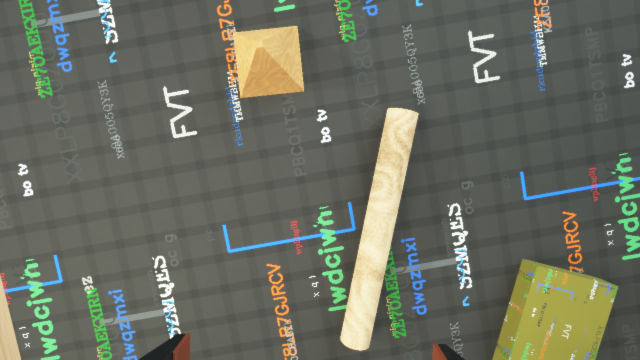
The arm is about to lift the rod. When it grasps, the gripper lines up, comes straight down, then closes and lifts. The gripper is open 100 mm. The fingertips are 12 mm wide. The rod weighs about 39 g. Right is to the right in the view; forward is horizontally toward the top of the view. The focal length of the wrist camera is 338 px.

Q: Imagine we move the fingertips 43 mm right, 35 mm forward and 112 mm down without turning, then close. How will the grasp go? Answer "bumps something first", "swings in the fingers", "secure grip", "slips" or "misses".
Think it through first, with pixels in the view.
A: Open fingertips: (306, 216) and (441, 222)
Their height above the table: 7 mm
Way in: clear.
The fingers overlap it by 15 mm from their tips.
Width at the pads: 22 mm
Once gripped, the pads press on it about 5° from head-on.
Weight: about 39 g
Center of mass: (378, 229), 7 mm horizontally from the middle of where it's gripped
The pads can hold that.
Answer: secure grip
